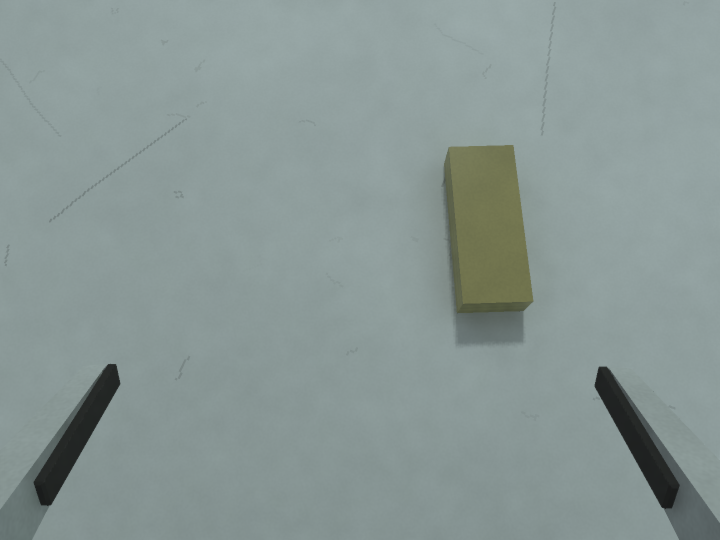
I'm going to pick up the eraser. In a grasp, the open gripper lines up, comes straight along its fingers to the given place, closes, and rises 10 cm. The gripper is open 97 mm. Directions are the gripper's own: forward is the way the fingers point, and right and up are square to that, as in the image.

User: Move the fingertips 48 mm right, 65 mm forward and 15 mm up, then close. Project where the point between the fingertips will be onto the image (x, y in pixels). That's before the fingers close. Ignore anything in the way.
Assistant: [524, 196]

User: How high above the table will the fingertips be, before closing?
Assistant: 26 mm

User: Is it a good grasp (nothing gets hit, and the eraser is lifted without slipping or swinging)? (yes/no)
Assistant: no
